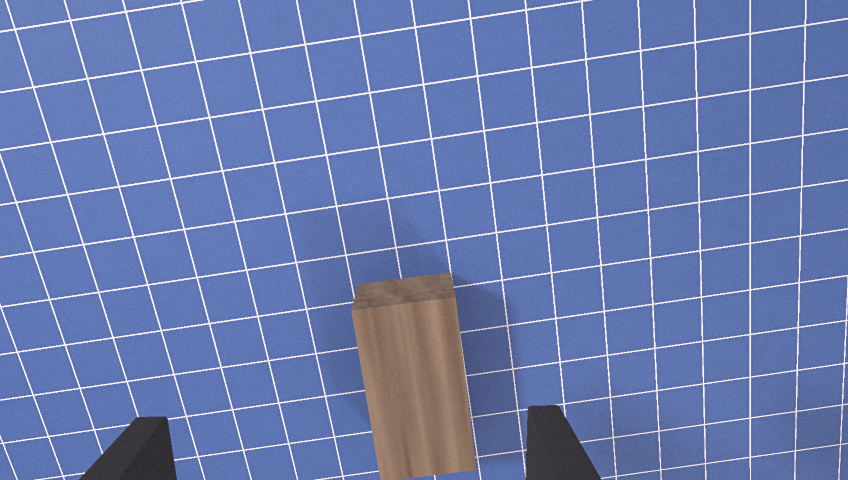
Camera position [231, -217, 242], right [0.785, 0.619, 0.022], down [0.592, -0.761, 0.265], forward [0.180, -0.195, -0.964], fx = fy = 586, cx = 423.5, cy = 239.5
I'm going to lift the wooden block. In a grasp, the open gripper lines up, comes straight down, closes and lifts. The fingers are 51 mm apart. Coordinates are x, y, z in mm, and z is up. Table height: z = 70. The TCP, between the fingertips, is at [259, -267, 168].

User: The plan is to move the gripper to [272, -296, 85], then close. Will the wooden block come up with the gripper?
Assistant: No.

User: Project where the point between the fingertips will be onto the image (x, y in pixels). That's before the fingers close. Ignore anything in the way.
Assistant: [355, 383]
